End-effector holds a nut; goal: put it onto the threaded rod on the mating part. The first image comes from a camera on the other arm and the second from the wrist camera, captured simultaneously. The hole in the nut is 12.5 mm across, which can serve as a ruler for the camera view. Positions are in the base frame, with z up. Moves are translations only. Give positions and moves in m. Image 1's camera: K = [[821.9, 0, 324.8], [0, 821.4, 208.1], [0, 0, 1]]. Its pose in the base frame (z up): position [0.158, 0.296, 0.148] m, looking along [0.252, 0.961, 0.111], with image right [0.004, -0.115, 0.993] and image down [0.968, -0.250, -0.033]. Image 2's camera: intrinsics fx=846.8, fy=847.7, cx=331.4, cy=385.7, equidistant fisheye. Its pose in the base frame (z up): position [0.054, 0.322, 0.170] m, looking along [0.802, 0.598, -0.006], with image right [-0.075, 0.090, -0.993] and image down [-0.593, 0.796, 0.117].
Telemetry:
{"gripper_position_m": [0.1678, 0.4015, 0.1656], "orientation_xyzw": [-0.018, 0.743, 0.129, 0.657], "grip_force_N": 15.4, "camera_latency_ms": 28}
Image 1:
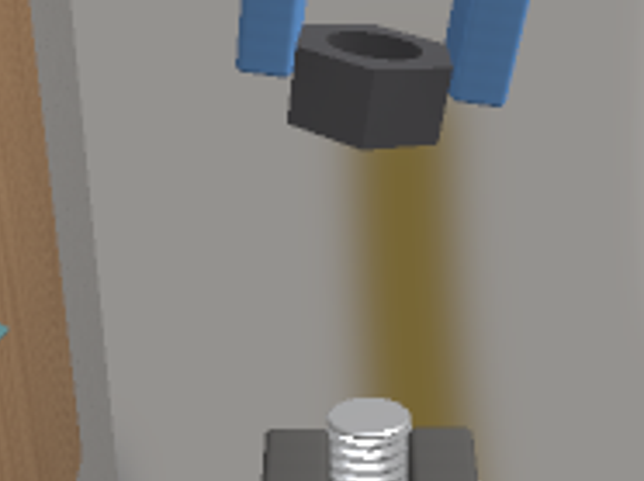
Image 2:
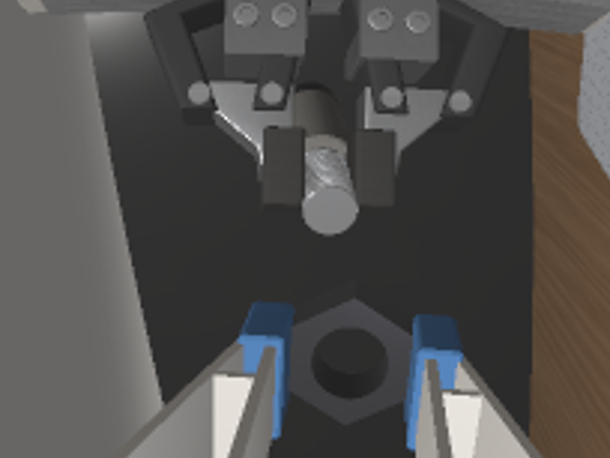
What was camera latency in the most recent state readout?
28 ms
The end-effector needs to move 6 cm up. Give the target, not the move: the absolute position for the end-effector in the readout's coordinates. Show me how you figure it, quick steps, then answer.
Now at [0.1678, 0.4015, 0.1656]
Move by [0.0000, 0.0000, 0.0600]
x: 0.1678 + 0.0000 = 0.1678
y: 0.4015 + 0.0000 = 0.4015
z: 0.1656 + 0.0600 = 0.2256
So: [0.1678, 0.4015, 0.2256]
